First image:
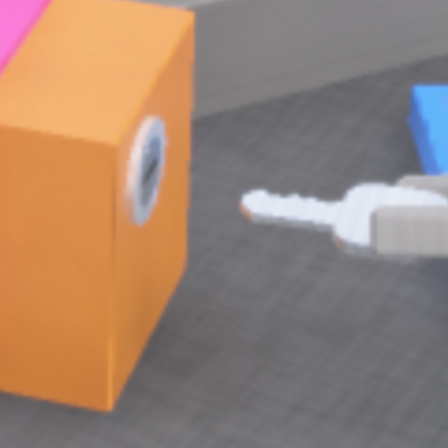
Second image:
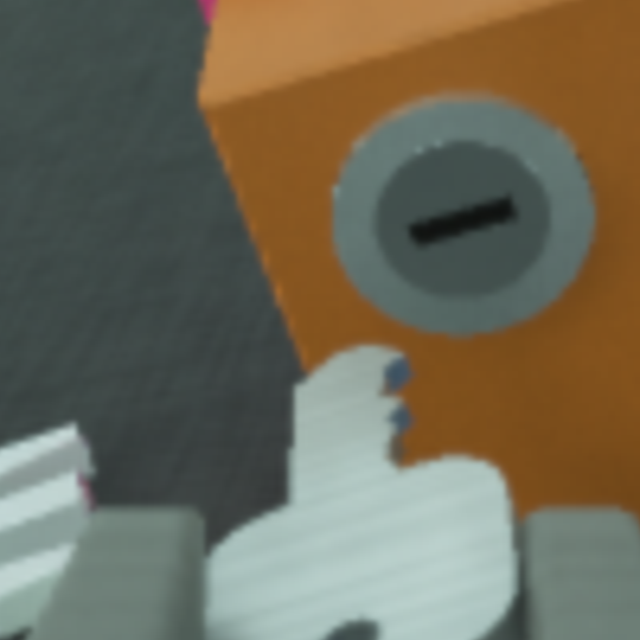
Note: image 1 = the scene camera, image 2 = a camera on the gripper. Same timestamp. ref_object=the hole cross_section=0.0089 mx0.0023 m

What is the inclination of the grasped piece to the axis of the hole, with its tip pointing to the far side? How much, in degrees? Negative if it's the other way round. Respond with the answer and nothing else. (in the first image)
0
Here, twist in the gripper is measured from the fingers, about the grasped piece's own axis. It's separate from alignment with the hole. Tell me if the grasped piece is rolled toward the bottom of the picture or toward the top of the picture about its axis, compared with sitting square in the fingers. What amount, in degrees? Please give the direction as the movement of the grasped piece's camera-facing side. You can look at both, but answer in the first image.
down, 20°
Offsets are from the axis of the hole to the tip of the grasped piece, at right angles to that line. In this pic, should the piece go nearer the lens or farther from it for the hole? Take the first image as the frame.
Farther
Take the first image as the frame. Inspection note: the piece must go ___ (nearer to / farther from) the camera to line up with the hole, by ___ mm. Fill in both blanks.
Farther from, 8.2 mm
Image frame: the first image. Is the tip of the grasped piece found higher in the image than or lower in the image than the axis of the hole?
lower
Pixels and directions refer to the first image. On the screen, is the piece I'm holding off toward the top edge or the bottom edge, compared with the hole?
bottom
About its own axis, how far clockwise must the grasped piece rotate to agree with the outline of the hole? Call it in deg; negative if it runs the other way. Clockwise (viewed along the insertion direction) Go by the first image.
+2
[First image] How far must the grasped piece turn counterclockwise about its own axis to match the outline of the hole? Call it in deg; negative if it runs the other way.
-2
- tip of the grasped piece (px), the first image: (243,202)
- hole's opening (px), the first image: (149,171)
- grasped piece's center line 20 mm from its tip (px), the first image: (343,216)
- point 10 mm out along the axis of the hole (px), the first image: (198,180)
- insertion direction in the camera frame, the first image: [-0.95, -0.18, 0.26]
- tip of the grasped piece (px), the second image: (356,360)
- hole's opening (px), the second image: (462,221)
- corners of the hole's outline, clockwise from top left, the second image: (407,224), (510,195), (517,218), (415,247)
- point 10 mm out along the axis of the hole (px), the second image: (467,279)
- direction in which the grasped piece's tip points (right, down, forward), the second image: [-0.02, -0.45, 0.89]
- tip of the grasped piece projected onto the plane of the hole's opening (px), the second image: (358,227)
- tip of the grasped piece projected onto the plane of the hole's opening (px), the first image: (137,183)
